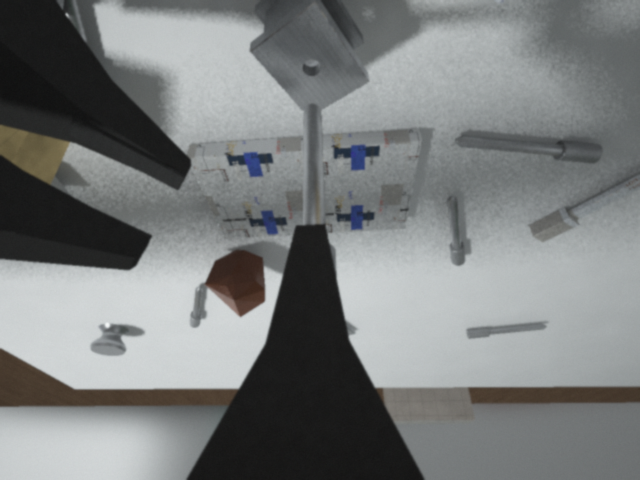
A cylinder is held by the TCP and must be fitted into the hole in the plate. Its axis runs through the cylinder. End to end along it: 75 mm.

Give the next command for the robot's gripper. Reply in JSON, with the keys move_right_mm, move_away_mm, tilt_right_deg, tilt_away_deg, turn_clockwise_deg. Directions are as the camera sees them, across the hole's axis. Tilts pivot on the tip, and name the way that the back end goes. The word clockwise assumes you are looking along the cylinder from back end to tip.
{"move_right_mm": 0.1, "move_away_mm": -2.0, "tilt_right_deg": 0, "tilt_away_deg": 0, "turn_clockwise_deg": 0}

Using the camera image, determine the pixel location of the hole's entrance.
(311, 68)

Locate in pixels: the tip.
(312, 105)

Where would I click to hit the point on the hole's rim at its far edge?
(311, 76)

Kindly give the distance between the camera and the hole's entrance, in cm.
14.7 cm

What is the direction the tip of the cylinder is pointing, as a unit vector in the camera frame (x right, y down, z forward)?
[-0.01, -0.83, 0.55]

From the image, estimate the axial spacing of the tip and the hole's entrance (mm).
16.8 mm

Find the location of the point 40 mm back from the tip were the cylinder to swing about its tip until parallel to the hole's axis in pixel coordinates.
(314, 202)

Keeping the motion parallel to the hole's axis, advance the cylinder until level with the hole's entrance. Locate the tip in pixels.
(311, 73)
